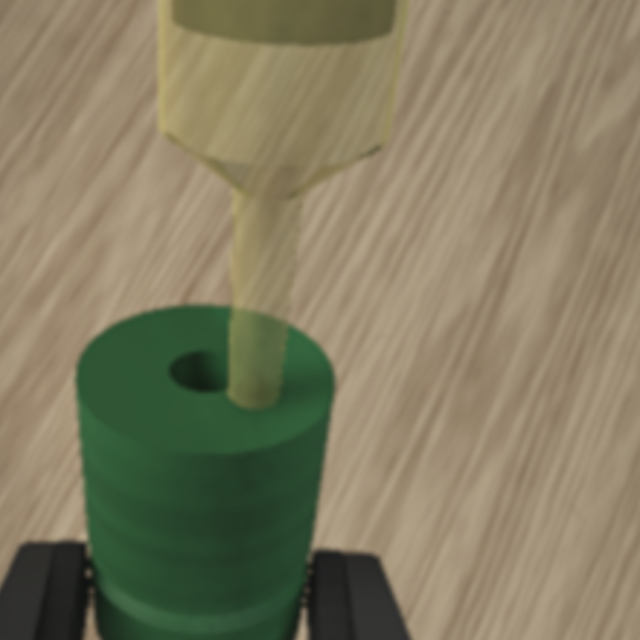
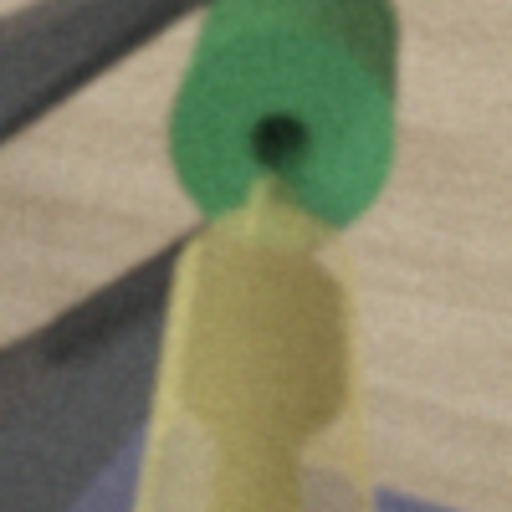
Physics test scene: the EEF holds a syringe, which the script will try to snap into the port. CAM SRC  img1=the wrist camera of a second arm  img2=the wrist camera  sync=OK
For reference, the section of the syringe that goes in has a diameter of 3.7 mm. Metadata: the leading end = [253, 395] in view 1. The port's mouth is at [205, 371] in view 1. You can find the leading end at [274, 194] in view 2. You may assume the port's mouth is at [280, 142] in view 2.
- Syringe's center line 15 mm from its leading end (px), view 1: [272, 140]
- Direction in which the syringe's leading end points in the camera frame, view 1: [-0.03, 0.80, 0.59]
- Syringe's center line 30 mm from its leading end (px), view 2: [261, 402]
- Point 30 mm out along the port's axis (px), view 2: [237, 357]
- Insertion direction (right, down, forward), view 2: [0.09, -0.53, 0.85]
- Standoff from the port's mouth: 0.2 mm
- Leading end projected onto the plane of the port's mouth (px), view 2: [274, 193]
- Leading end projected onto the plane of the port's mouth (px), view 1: [253, 398]
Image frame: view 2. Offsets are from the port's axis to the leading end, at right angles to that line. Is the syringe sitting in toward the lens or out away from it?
out
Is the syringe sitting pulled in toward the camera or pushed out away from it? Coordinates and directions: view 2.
Pushed out away from the camera, 3.9 mm.
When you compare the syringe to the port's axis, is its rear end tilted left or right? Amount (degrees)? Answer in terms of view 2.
Right, 2.9°
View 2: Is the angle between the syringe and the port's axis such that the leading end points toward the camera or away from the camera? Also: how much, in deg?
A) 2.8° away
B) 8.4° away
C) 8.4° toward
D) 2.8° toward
A
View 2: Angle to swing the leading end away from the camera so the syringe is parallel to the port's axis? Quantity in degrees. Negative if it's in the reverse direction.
-2.8
